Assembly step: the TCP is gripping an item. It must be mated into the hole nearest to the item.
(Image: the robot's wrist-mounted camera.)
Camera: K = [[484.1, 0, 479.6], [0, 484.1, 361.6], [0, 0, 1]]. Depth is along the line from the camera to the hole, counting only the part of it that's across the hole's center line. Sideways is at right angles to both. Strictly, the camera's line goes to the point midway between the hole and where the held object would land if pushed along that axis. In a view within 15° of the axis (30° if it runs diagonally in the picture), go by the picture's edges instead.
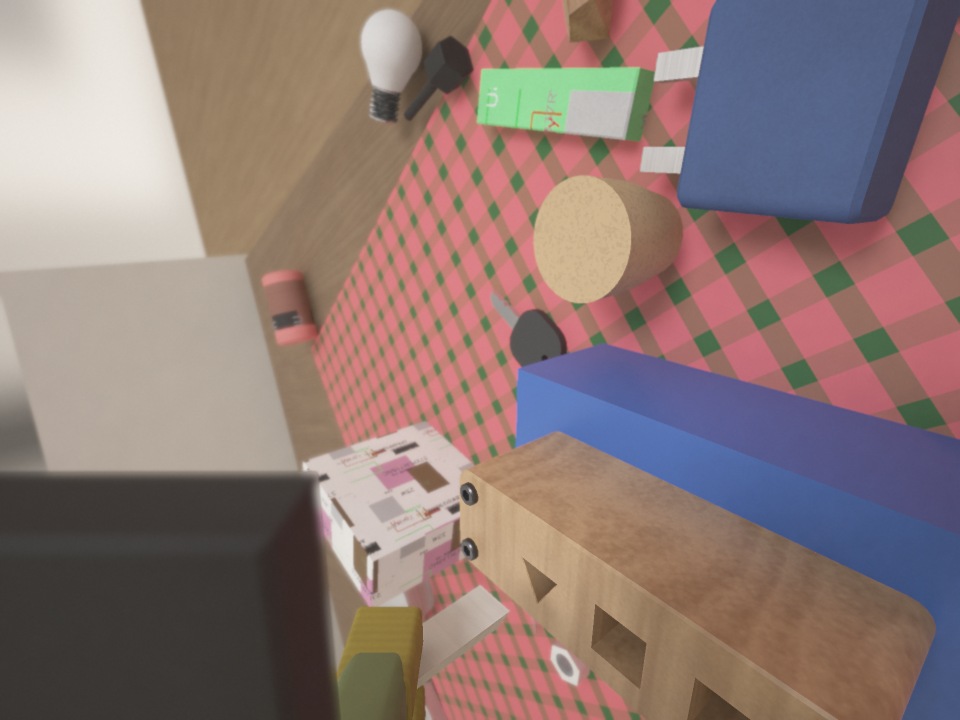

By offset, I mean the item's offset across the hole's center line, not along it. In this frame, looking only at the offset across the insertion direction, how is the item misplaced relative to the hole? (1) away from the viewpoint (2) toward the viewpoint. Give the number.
2
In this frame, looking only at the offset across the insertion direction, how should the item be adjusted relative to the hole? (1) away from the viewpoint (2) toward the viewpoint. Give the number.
1
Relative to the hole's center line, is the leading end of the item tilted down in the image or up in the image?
Up
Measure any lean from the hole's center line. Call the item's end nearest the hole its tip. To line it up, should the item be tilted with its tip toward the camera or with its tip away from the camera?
Tilt it 3° with its tip away from the camera.
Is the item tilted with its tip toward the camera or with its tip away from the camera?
It's tilted 3° with its tip toward the camera.
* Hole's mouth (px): (538,581)
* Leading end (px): (495,607)
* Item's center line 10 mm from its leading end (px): (455,637)
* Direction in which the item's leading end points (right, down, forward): [0.78, -0.26, 0.57]
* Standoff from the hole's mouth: 14 mm
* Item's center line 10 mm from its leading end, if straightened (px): (455,635)
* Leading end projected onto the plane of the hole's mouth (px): (543,575)
